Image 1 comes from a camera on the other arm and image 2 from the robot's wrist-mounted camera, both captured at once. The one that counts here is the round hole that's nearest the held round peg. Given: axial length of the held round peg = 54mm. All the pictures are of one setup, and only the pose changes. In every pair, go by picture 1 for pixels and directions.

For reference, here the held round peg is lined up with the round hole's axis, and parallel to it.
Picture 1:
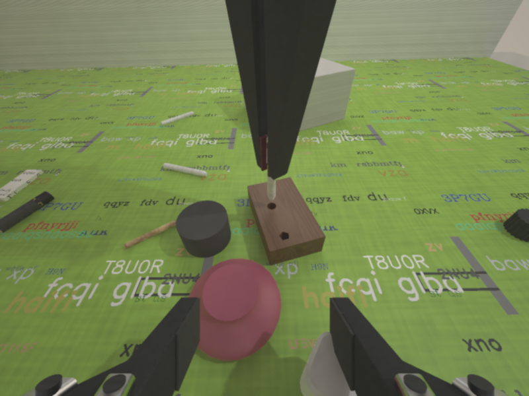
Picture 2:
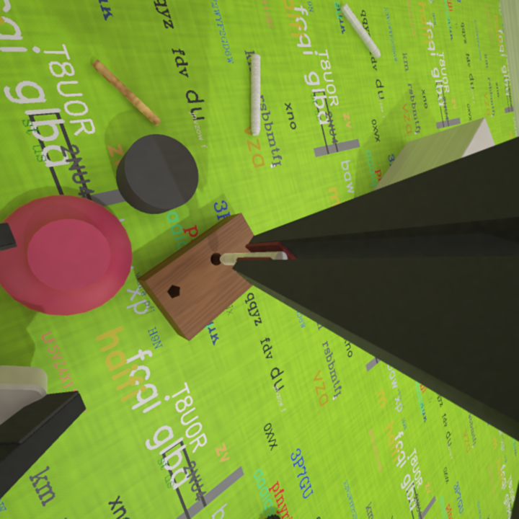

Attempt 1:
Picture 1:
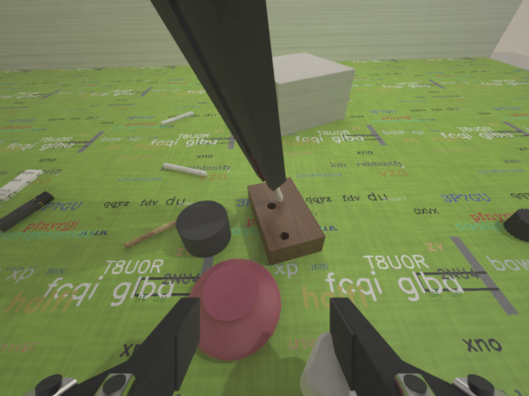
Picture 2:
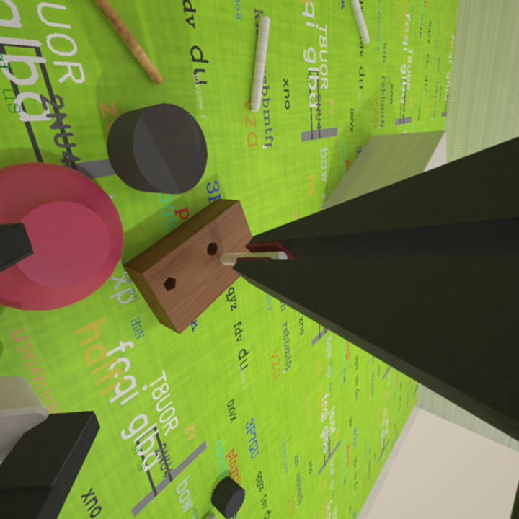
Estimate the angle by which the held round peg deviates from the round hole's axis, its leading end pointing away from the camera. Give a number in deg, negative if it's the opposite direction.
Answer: 12
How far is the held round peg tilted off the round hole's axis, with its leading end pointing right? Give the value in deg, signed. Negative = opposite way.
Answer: 14
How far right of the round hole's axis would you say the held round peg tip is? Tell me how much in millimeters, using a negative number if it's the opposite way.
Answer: 6.9
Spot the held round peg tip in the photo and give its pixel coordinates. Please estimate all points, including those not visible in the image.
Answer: x=280, y=199
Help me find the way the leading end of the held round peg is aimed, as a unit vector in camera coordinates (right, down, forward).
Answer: [0.28, 0.57, 0.78]

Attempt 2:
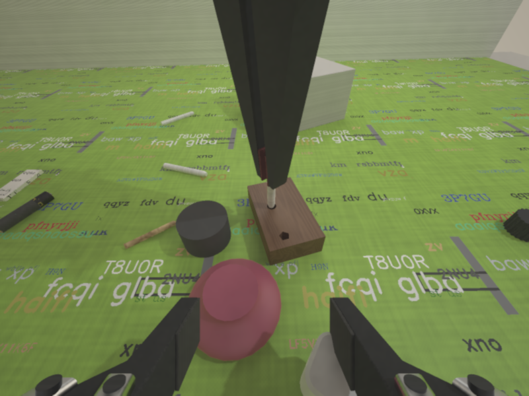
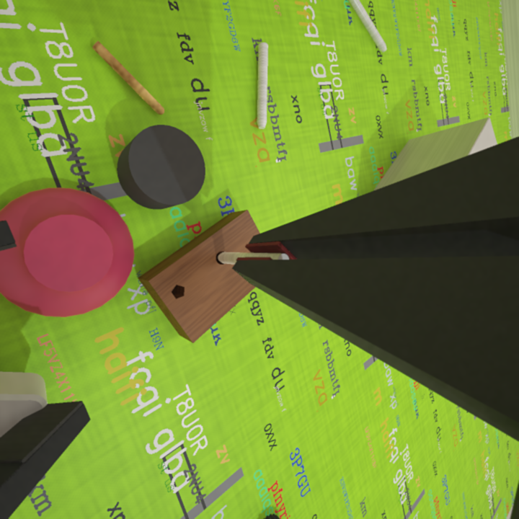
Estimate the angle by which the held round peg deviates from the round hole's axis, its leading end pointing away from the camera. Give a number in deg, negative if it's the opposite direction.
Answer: 0
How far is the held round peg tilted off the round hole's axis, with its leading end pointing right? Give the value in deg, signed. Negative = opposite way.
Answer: 0
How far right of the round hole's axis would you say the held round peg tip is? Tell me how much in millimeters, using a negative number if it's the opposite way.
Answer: -0.3
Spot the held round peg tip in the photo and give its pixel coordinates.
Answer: x=271, y=206
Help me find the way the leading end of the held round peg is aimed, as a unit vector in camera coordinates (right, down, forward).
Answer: [0.02, 0.74, 0.67]

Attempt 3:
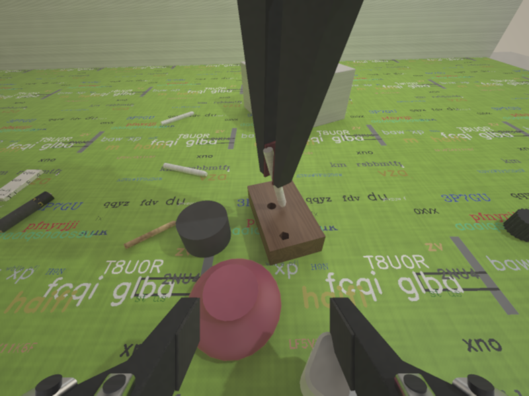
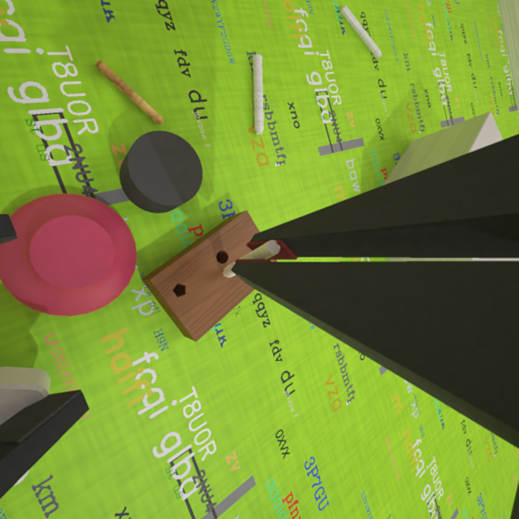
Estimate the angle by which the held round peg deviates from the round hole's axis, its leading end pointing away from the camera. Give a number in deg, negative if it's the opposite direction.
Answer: 1
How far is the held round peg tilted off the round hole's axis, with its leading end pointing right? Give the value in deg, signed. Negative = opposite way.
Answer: 12
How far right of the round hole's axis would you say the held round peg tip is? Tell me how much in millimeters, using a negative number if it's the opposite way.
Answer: 9.1
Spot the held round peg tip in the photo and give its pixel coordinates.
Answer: x=282, y=205
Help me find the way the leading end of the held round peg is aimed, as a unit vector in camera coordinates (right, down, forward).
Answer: [0.23, 0.72, 0.66]
